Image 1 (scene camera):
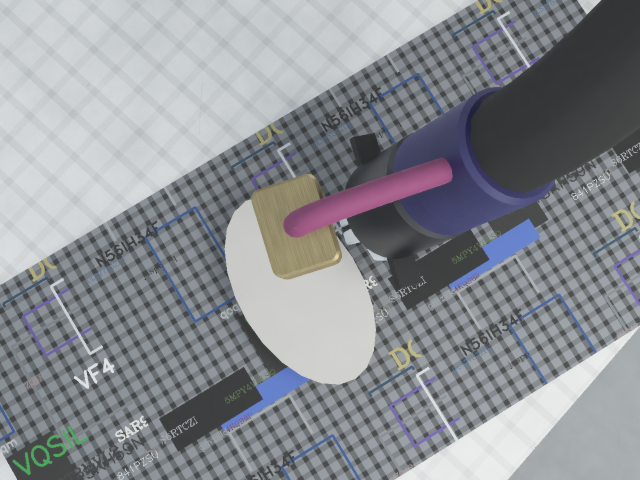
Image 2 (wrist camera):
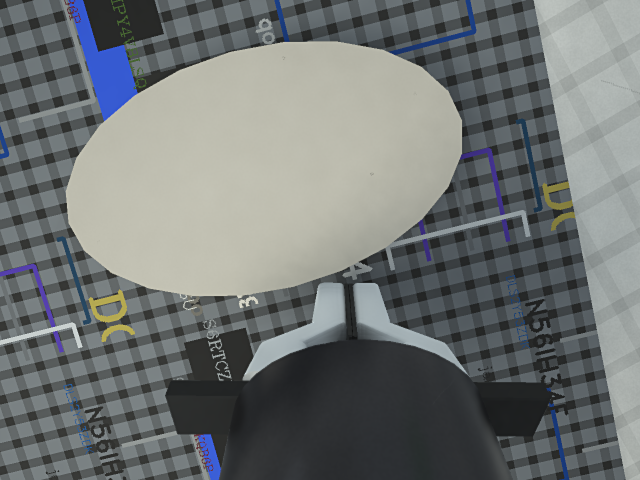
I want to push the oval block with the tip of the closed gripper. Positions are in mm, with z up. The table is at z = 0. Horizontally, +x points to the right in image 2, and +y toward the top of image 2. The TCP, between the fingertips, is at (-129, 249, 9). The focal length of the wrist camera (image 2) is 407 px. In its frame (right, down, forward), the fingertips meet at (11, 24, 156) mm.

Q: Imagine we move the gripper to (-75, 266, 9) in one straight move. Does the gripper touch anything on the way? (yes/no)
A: no
